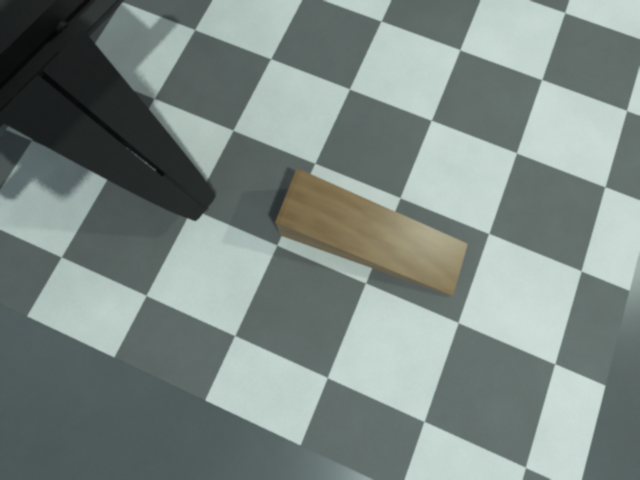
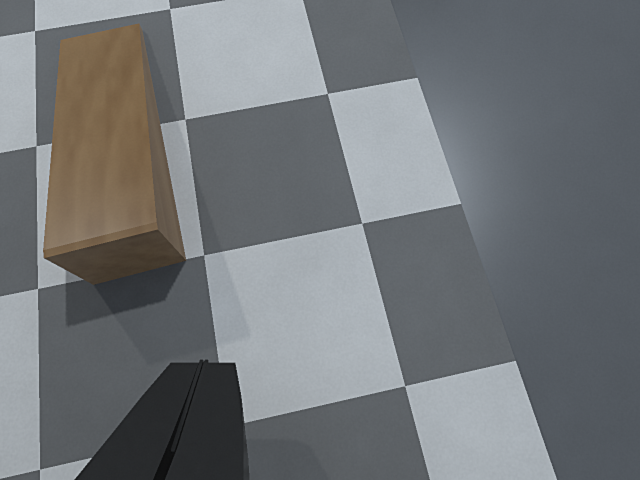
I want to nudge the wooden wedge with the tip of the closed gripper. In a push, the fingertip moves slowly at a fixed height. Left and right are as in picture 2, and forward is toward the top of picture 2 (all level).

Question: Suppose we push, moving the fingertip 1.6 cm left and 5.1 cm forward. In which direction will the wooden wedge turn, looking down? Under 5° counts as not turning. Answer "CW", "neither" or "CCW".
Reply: CCW
